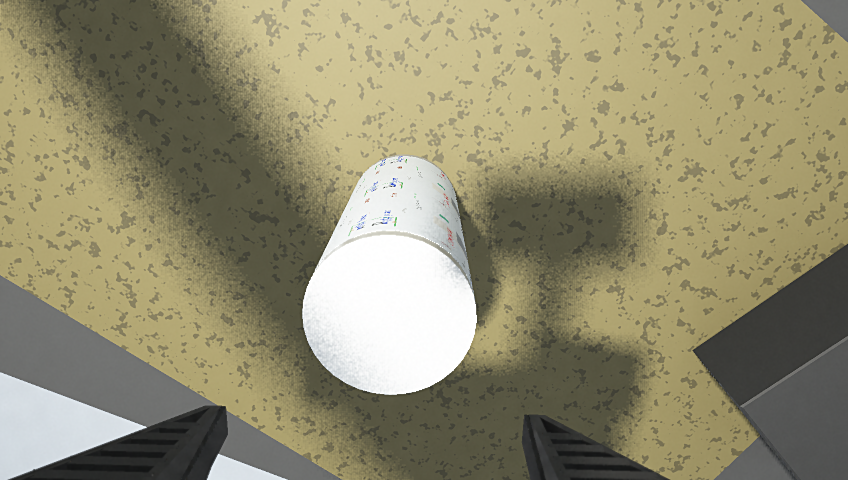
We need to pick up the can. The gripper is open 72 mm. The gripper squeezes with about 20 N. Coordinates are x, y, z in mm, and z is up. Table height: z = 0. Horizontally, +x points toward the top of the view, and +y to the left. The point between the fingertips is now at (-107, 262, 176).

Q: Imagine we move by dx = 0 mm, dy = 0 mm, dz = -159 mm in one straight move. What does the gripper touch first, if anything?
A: The can

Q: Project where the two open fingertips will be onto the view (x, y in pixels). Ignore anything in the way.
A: (327, 229) and (475, 234)

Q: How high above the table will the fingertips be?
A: 17 mm

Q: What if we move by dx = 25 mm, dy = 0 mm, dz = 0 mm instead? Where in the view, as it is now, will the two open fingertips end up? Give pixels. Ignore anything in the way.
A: (217, 327) and (527, 336)

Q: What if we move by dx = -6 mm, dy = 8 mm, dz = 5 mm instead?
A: (189, 452) and (490, 461)
